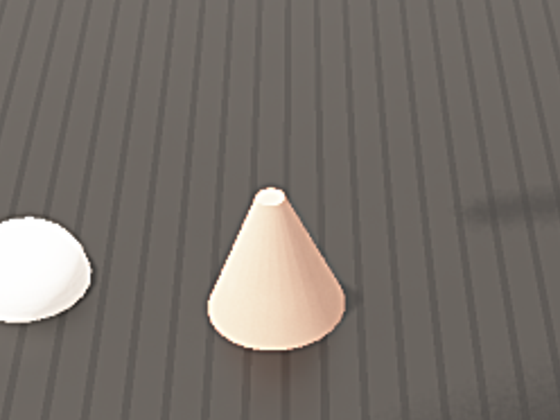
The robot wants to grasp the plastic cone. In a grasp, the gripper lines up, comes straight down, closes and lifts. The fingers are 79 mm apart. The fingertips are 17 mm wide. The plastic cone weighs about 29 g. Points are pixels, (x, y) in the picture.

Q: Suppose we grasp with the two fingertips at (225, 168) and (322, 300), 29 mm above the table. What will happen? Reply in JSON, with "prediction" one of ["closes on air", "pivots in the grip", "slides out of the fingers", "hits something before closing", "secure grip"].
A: {"prediction": "secure grip"}
